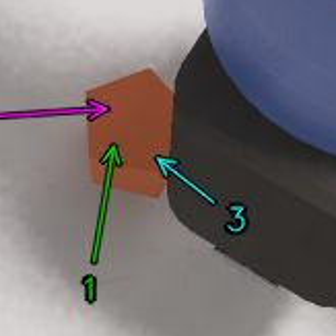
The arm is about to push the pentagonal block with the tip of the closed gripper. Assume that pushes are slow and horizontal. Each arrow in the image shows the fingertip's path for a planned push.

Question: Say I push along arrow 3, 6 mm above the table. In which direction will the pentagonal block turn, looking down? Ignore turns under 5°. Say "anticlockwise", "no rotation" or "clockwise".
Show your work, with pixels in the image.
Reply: The push goes from (213, 202) to (158, 158).
In the image, it goes mostly left.
The center of mass is at (135, 134). Projected to the push's height, it's at (135, 141).
The push's line passes through the center of mass.
Pushing left, through the center of mass, slides it with almost no turn.
Answer: no rotation
